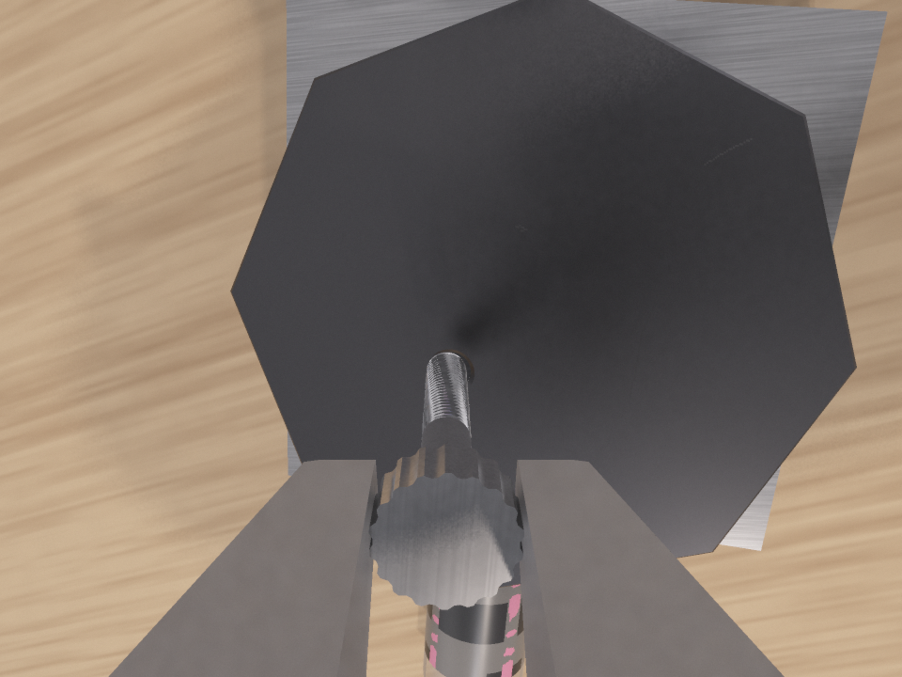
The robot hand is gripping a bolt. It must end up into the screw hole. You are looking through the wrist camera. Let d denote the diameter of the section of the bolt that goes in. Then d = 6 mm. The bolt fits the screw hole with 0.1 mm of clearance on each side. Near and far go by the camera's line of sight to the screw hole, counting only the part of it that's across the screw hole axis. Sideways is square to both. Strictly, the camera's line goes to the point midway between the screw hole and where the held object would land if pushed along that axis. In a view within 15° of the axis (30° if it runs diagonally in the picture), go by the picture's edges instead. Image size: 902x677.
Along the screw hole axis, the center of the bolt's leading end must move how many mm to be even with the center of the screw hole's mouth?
8 mm

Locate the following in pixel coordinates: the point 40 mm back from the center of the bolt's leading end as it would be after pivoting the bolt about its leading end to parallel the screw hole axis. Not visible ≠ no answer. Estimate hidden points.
[370, 513]

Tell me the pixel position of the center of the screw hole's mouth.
[450, 372]

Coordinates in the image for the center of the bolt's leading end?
[446, 370]

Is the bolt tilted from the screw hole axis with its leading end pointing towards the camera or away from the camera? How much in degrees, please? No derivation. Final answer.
away, 5°

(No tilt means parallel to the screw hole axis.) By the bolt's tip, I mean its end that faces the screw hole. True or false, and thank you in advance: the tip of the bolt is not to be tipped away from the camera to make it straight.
True

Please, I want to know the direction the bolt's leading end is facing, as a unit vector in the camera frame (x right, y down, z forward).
[0.00, -0.31, 0.95]

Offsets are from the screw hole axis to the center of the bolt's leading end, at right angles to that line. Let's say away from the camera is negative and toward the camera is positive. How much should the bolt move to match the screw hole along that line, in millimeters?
-3 mm

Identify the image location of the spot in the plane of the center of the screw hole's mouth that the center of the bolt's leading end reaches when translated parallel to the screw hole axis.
[455, 352]

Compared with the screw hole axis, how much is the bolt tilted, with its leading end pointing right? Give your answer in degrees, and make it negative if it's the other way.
-9
